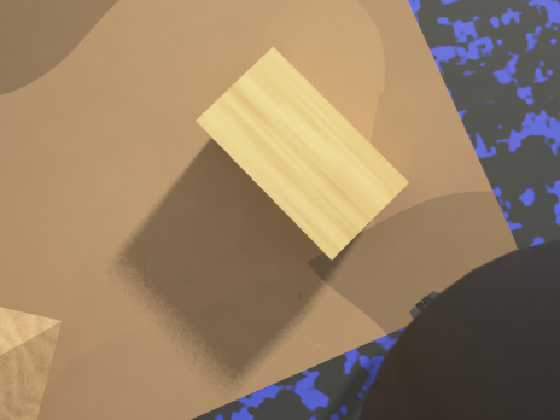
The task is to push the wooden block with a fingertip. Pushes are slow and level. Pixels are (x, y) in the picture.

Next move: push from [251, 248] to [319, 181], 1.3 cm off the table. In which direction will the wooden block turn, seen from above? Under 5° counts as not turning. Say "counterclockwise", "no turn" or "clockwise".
counterclockwise
